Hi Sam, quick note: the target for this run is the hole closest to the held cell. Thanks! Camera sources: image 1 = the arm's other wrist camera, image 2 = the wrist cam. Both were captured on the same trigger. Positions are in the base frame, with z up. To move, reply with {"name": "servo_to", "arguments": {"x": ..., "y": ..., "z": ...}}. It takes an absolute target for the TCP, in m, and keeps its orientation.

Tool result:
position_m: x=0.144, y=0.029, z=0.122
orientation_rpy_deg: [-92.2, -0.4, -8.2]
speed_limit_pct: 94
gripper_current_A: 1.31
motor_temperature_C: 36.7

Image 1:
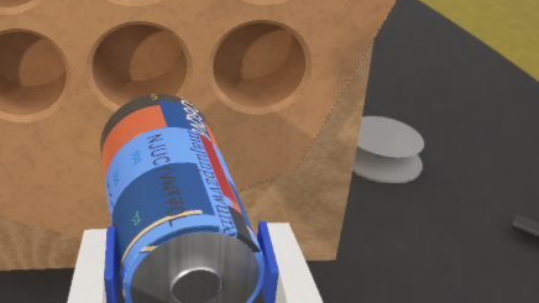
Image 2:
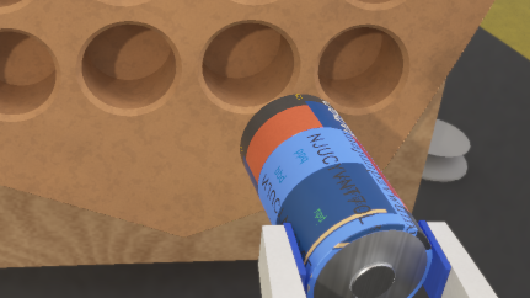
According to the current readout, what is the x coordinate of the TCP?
0.144 m
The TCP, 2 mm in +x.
{"name": "servo_to", "arguments": {"x": 0.146, "y": 0.029, "z": 0.122}}
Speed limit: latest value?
94%
